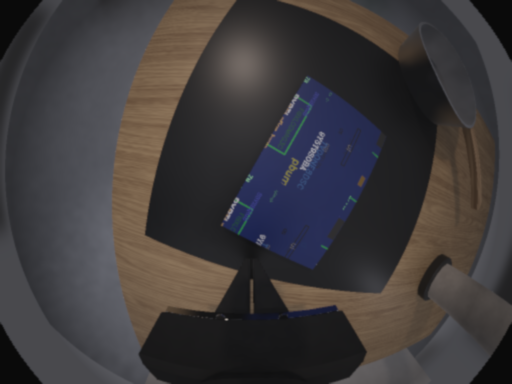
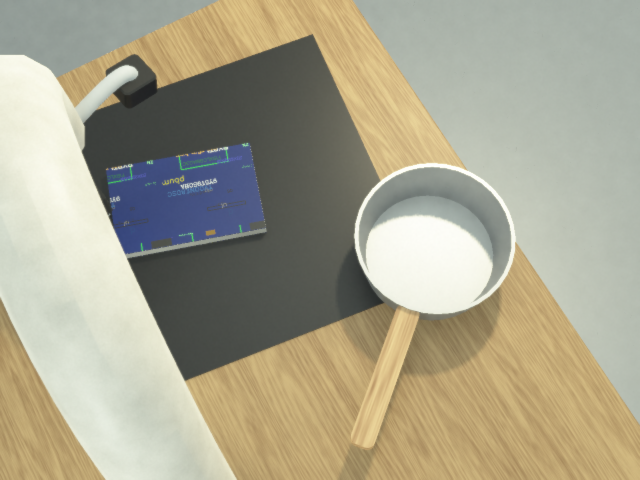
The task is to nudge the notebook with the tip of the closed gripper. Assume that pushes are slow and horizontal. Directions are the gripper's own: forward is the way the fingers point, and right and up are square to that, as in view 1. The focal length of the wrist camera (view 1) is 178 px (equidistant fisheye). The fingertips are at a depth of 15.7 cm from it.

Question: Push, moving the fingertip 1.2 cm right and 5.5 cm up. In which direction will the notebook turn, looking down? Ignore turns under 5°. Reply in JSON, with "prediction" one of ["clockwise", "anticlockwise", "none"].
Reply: {"prediction": "clockwise"}
